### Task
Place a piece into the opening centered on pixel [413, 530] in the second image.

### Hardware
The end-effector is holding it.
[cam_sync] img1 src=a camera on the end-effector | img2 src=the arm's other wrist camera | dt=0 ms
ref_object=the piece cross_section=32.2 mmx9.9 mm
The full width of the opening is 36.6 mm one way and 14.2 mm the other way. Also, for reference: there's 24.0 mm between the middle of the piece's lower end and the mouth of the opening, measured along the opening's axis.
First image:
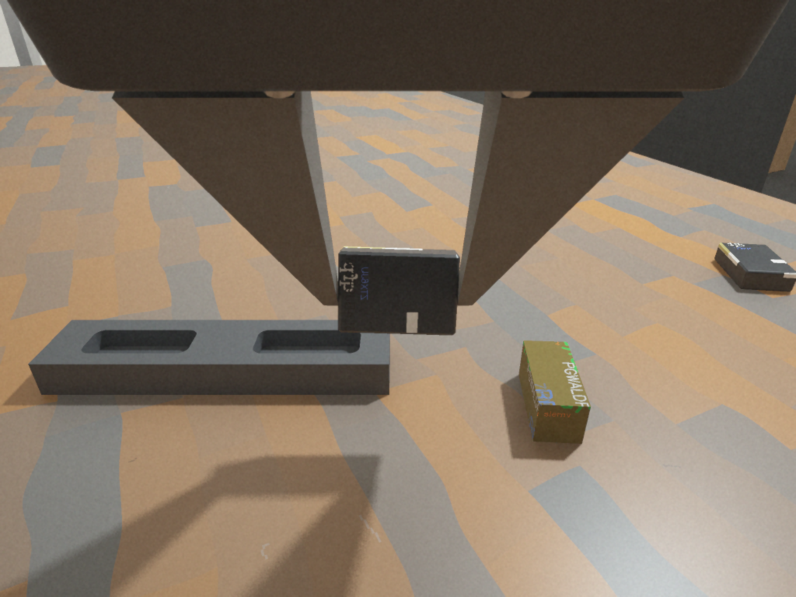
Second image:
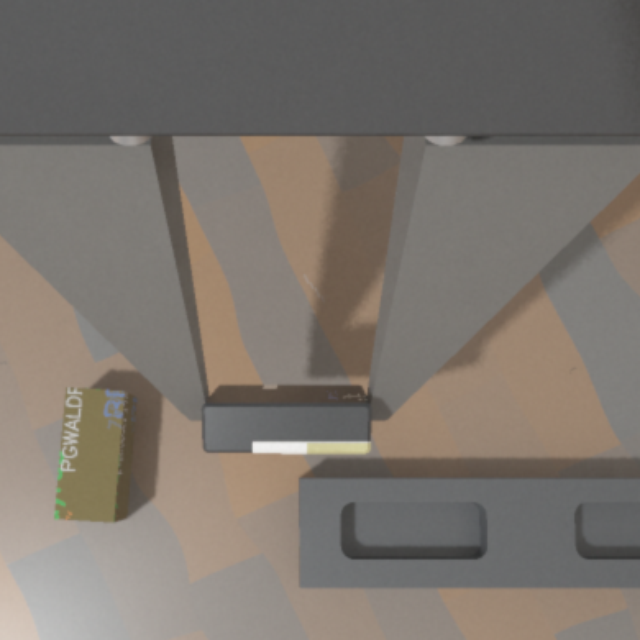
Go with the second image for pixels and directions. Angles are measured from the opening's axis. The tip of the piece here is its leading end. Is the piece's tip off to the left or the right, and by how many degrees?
The right, 2°
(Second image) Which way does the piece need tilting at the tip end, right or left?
Left
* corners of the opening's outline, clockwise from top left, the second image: (340, 501), (486, 501), (487, 559), (340, 559)
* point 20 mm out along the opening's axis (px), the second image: (429, 538)
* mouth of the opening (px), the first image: (307, 341)
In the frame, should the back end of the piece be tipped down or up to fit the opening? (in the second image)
up
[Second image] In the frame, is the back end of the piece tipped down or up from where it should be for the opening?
down
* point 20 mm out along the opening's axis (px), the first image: (302, 291)
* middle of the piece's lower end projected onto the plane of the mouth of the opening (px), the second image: (289, 415)
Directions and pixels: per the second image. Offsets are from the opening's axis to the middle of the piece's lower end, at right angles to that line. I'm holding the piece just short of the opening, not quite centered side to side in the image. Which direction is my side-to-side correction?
Rightward.
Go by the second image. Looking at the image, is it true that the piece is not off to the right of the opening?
Yes
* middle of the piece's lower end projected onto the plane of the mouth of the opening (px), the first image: (396, 395)
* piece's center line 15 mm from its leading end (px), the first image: (398, 276)
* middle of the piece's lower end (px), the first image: (396, 329)
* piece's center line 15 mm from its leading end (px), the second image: (287, 420)
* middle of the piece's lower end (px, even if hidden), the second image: (289, 406)
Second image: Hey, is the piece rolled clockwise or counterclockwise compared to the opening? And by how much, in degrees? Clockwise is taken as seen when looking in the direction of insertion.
0°
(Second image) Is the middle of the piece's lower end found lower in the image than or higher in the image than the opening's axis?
higher
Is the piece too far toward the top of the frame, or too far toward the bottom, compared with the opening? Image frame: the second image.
Too far toward the top
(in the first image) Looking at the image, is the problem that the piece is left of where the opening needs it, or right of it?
It's right of it.
